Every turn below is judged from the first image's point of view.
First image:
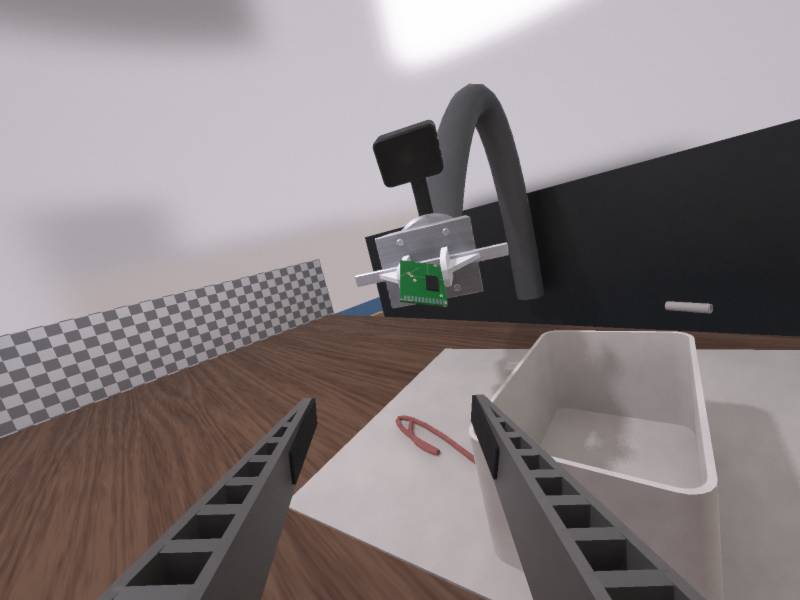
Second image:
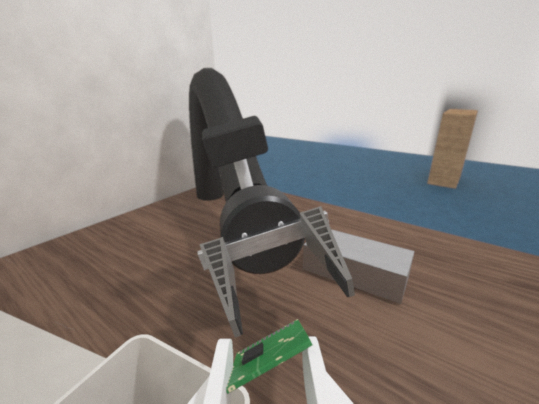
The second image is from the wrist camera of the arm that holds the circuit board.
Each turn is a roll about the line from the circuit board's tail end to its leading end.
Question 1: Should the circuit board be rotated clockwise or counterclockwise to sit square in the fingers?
counterclockwise
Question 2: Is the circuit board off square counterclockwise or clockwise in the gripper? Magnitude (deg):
26° clockwise
